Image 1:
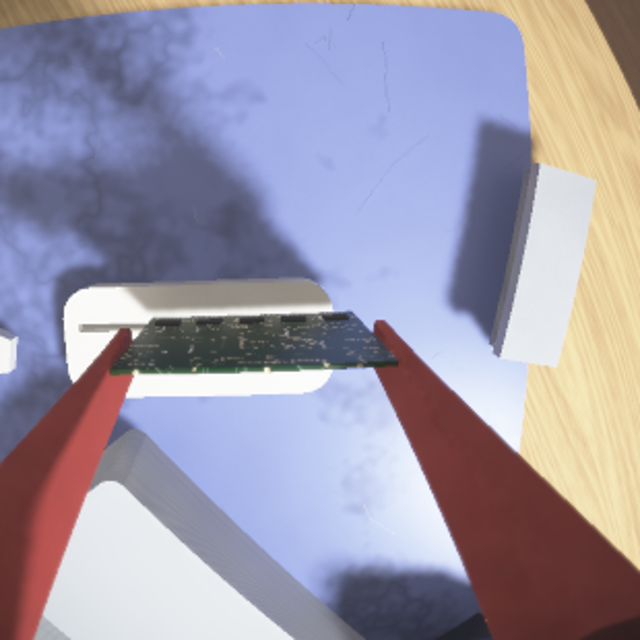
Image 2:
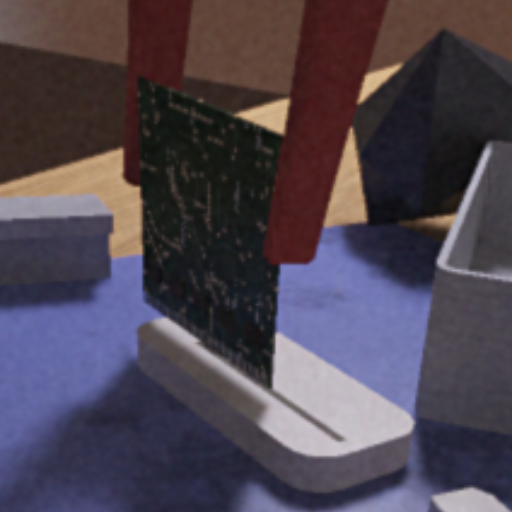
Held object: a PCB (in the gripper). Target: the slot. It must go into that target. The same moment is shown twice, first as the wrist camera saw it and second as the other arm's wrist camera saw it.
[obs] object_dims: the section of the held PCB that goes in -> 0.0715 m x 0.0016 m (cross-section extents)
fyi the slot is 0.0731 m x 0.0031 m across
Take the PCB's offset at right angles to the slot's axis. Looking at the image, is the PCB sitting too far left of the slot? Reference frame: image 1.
No
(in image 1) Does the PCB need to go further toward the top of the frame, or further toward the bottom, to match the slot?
Further toward the bottom
